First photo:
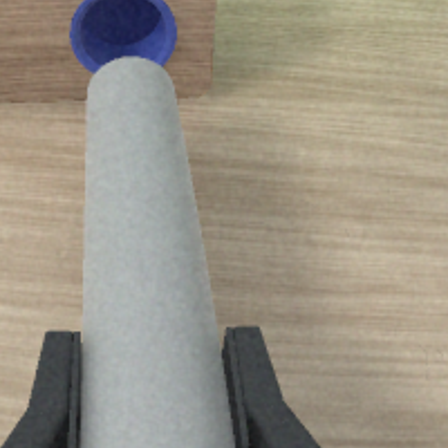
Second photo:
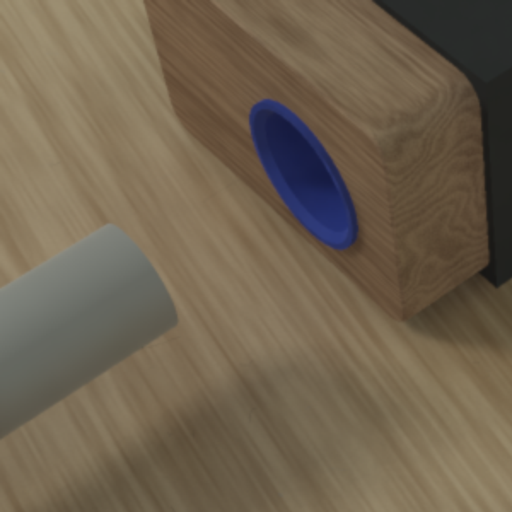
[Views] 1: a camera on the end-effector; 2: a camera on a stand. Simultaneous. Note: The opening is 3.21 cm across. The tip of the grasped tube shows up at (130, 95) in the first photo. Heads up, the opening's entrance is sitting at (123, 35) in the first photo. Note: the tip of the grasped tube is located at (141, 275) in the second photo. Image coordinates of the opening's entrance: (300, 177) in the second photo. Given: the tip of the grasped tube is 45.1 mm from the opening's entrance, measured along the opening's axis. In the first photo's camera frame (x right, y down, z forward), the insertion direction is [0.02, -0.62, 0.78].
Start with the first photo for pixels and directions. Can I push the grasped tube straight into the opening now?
Yes. It's lined up and straight, so push it straight in.
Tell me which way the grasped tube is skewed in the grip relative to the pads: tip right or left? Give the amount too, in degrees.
0.9° left
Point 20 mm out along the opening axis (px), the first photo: (125, 60)
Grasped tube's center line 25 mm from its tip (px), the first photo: (134, 142)
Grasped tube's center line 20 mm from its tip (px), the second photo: (65, 323)
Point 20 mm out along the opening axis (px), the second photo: (230, 220)
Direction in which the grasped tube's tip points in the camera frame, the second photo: [0.74, -0.55, 0.39]
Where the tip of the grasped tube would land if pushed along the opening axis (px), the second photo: (302, 176)
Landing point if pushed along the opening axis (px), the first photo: (126, 32)
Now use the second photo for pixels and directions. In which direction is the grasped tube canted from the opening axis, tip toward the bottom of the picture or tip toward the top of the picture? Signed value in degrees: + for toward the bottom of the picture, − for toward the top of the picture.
-0.3
